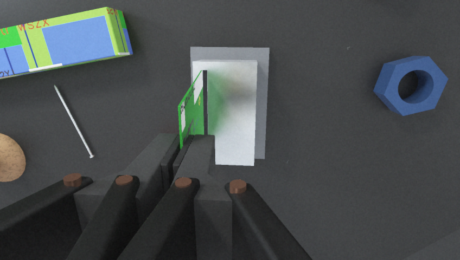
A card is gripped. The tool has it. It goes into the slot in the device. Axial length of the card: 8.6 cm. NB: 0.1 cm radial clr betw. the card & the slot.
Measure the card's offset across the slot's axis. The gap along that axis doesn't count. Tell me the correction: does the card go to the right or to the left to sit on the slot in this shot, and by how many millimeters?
To the right, 1.1 millimeters
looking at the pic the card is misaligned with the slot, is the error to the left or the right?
to the left
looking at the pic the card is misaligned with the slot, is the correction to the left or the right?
to the right
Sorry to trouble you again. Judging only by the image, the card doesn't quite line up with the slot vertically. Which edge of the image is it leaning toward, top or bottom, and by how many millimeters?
Top, 1.6 mm
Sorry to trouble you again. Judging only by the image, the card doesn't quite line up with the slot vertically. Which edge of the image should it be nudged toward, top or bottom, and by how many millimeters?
Bottom, 1.6 mm
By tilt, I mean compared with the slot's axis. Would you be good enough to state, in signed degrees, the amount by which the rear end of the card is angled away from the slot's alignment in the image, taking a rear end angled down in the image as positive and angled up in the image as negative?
+4.6°
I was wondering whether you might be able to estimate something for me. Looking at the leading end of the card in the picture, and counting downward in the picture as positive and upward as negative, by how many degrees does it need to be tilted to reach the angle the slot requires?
+4.6°
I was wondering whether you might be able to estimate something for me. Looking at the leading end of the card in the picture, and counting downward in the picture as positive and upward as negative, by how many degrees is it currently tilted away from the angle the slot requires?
-4.6°
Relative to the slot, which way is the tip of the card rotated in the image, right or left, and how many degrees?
Left, 4.2 degrees
